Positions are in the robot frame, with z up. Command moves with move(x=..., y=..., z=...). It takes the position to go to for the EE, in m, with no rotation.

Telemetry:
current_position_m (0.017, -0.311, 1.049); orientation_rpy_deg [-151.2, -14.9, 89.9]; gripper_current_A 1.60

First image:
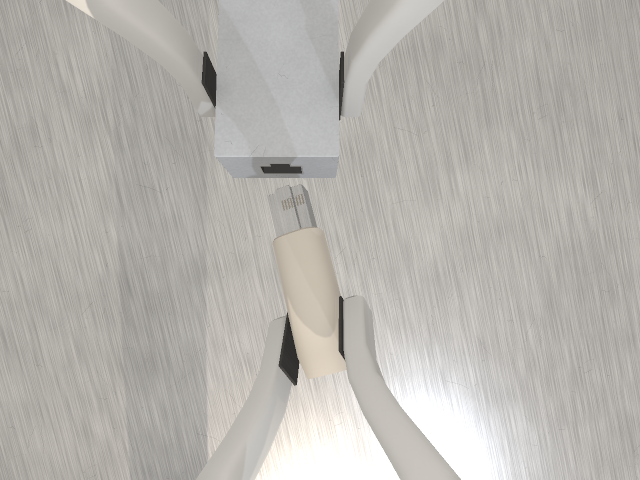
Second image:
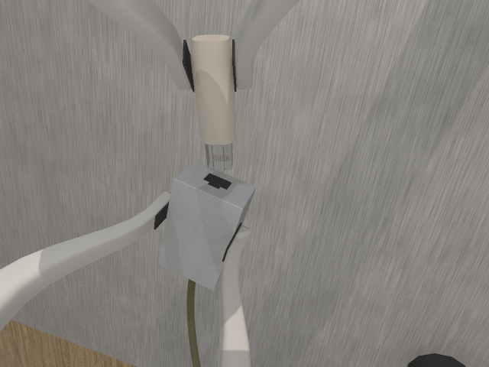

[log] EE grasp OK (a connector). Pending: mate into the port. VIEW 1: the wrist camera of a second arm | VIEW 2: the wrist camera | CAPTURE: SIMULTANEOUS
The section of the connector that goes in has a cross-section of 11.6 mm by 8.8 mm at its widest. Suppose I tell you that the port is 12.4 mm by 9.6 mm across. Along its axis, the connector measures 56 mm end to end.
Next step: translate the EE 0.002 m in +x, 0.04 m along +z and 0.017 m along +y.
move(x=0.019, y=-0.294, z=1.089)
